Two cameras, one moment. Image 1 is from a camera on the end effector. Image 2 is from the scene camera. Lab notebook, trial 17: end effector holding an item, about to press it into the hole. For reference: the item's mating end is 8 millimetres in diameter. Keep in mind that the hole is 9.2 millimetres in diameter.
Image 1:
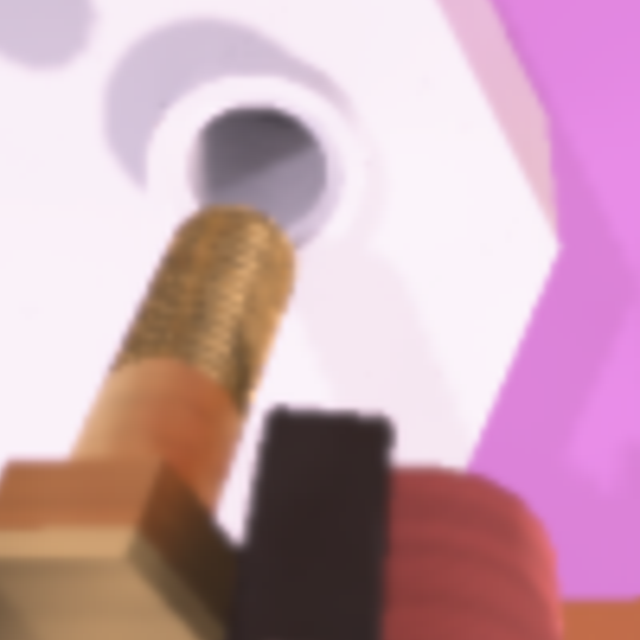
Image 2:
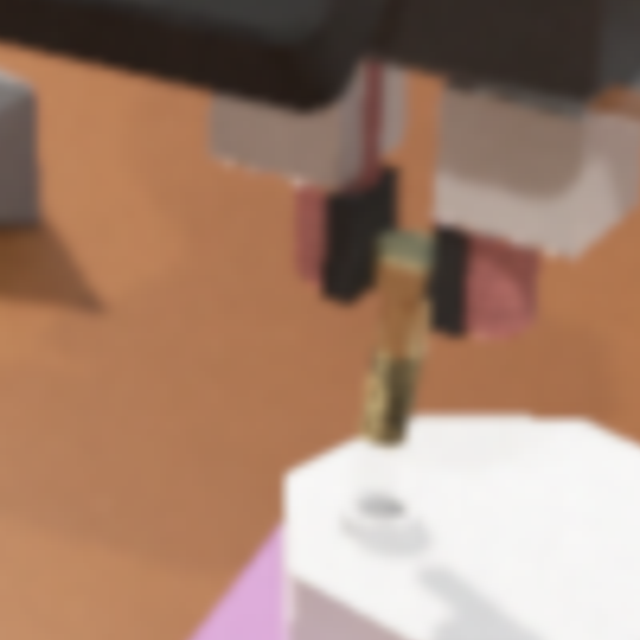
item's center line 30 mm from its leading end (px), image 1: (108, 571)
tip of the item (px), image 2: (384, 438)
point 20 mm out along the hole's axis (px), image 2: (386, 400)
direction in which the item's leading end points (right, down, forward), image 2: [-0.01, 0.87, 0.50]
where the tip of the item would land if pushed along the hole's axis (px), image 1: (254, 177)

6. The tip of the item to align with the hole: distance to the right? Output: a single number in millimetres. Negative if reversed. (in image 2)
0
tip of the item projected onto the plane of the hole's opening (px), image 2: (380, 502)
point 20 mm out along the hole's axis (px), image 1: (217, 320)

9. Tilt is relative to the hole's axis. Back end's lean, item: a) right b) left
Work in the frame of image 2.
a

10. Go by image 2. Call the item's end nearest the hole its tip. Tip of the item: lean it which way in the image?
Right
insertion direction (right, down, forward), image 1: [-0.05, -0.63, 0.78]
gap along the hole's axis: 13 mm
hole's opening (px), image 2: (380, 502)
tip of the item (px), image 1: (233, 261)
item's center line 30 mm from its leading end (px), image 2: (410, 281)
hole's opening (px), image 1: (254, 177)
